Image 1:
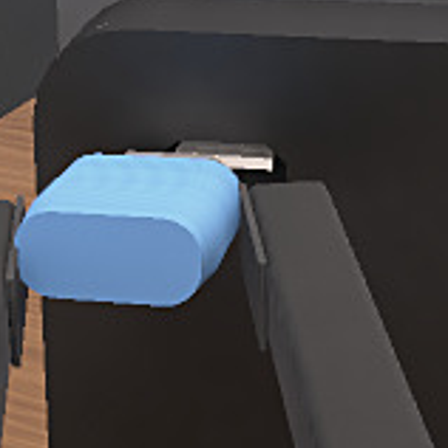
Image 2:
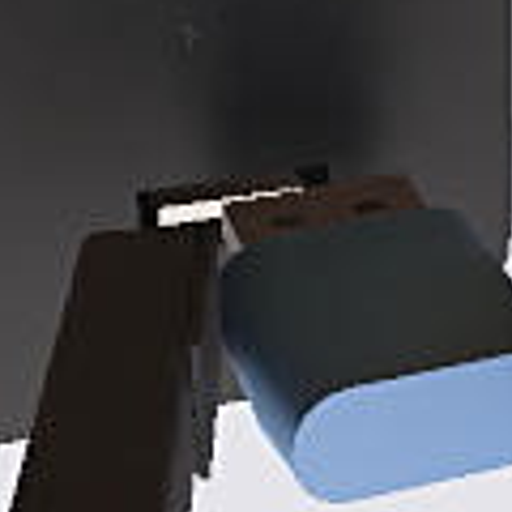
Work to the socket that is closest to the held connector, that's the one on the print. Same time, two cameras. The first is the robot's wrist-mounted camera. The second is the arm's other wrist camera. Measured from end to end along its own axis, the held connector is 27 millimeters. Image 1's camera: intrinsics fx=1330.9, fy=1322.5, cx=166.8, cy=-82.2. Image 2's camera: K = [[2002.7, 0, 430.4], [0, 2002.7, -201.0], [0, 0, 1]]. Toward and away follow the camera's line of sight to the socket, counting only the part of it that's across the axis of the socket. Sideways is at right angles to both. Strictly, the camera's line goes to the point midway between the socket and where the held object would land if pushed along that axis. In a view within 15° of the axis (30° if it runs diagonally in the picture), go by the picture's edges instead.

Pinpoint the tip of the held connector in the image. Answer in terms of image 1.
(171, 172)
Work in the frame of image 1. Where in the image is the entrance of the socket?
(222, 164)
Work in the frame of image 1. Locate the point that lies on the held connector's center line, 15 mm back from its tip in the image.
(138, 215)
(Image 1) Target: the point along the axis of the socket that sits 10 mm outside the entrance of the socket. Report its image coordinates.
(206, 201)
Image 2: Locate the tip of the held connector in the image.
(313, 212)
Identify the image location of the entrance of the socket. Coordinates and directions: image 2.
(235, 210)
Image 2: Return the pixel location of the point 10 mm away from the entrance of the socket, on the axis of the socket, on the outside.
(266, 265)
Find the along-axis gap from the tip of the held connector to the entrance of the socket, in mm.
2.7
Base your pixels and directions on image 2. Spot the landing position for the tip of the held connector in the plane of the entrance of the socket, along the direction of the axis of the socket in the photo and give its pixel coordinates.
(304, 198)
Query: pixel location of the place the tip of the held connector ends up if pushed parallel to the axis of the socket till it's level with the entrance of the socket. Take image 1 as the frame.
(176, 162)
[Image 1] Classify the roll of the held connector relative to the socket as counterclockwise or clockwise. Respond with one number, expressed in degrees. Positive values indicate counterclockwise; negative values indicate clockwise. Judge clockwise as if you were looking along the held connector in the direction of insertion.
+1
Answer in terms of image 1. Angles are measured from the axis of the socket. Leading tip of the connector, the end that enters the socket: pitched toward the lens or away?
Away
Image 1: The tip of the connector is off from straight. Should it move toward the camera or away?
toward
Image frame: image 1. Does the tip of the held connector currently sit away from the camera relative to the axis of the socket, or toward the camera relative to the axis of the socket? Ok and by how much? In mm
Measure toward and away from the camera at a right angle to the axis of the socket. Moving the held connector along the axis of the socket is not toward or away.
2.2 mm away
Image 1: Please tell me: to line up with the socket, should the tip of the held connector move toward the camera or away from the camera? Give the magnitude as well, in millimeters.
2.2 mm toward
